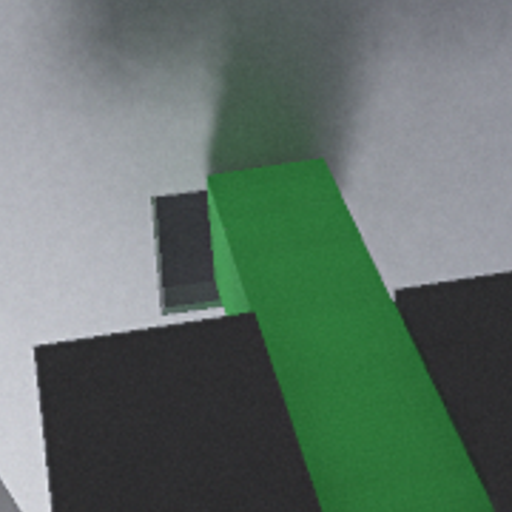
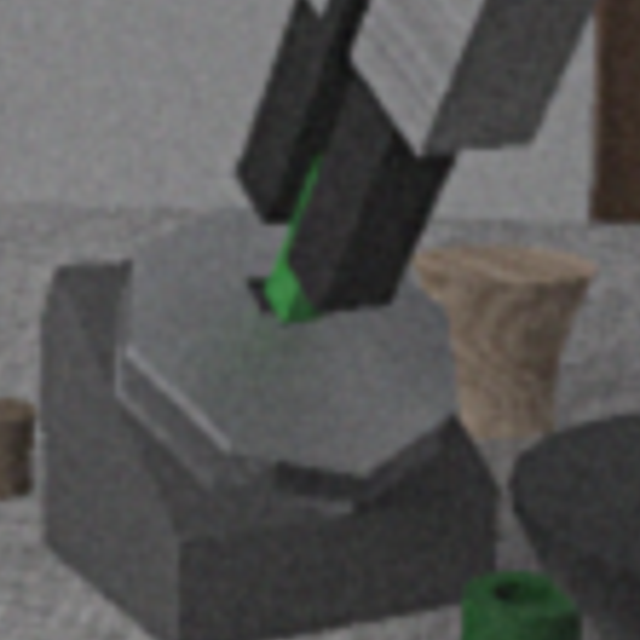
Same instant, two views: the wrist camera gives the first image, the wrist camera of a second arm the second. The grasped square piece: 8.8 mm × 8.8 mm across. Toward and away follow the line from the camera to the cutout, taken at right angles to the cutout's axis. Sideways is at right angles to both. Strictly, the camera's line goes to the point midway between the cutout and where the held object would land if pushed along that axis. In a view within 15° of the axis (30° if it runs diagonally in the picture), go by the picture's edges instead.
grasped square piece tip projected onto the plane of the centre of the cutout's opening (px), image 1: (267, 216)
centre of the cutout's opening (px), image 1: (222, 247)
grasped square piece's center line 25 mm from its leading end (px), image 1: (360, 454)
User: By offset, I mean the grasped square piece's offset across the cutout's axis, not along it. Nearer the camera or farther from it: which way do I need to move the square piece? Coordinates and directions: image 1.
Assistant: Farther from it.
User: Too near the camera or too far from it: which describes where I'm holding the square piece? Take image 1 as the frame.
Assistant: Too near the camera.
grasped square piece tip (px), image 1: (268, 217)
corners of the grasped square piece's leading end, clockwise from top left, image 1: (204, 172), (322, 155), (330, 261), (214, 278)
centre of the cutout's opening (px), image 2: (276, 294)
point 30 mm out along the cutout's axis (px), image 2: (322, 177)
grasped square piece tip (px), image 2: (293, 306)
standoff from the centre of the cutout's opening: 0.01 cm
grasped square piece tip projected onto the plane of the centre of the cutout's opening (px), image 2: (293, 307)
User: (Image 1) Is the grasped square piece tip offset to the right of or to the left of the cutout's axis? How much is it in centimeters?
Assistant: right, 0.40 cm
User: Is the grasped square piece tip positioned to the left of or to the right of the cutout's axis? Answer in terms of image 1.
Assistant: right
